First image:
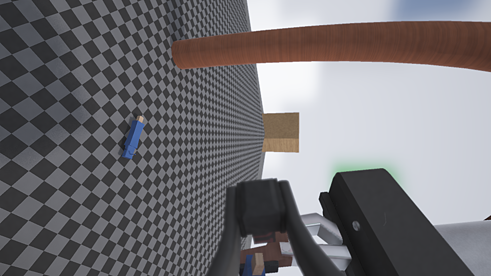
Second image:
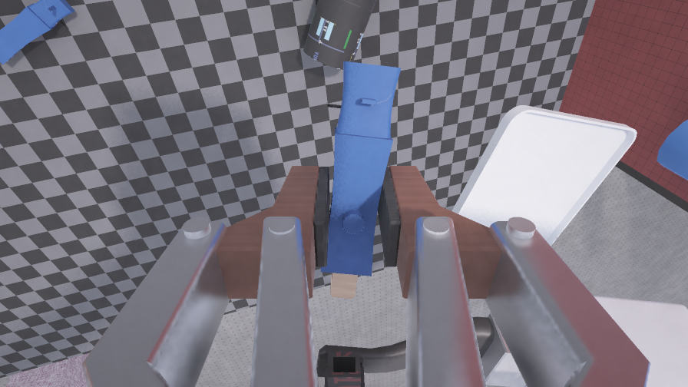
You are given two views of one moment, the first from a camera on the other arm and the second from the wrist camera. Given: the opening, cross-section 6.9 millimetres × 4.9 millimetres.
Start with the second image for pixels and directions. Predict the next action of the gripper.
Swing the gripped piece's tail end 8 degrees left and 16 degrees closer to the camera, pivoting on its tip. Shift the gripped piece 4 mm closer to the camera. Then push it straight in.
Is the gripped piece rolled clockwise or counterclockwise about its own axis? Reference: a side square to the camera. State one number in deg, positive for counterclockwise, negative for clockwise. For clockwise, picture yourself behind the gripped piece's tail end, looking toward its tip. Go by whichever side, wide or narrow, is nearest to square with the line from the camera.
5
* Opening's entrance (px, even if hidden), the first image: x=263, y=229
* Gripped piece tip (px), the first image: x=259, y=258
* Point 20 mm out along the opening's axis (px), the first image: x=265, y=250
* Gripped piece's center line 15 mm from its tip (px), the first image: x=253, y=273
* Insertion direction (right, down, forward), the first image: [-0.12, -0.76, -0.64]
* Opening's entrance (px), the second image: x=344, y=364
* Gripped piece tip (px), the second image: x=342, y=293
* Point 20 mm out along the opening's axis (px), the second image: x=342, y=325
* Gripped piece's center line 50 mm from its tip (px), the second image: x=366, y=102
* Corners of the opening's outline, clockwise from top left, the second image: x=332, y=356, x=354, y=356, x=355, y=371, x=332, y=372
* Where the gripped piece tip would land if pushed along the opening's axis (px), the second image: x=343, y=353
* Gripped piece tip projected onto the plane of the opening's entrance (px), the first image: x=253, y=230
